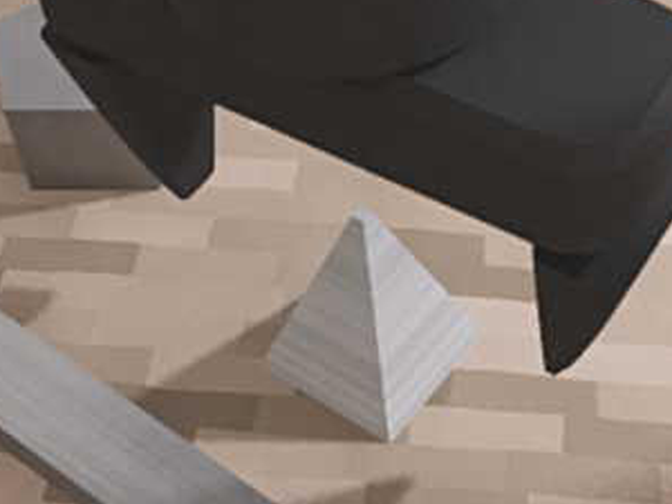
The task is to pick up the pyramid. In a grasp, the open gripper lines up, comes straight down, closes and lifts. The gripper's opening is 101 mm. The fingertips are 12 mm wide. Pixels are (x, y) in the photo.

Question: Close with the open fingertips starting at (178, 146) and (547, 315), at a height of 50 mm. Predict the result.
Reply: It's held firmly, and lifts cleanly.
